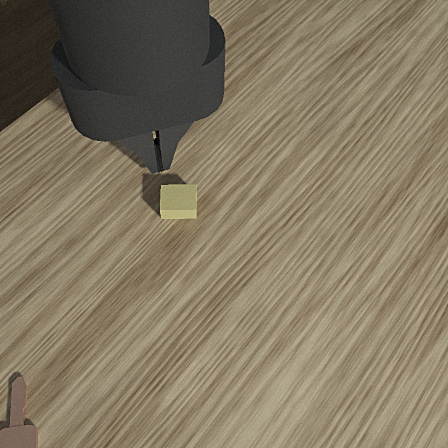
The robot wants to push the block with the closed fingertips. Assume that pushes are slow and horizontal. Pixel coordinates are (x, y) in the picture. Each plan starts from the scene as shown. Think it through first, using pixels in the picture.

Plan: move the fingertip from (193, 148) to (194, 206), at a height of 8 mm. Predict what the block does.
Center of mass: (178, 201)
Looking along the push, its line passes 11 mm left of the center of mass.
Pushing on the left turns it clockwise.
Answer: It slides, and turns clockwise by about 50° (seen from above).

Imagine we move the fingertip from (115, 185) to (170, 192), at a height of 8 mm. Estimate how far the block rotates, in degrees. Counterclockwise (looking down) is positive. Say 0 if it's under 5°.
Center of mass: (178, 201)
Looking along the push, its line passes 6 mm left of the center of mass.
Pushing on the left turns it clockwise.
Answer: -27

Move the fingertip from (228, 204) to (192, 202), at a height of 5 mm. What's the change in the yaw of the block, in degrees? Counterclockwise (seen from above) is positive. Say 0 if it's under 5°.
Center of mass: (178, 201)
The line of the push goes through the center of mass.
That leaves almost no lever to turn it.
Answer: 0
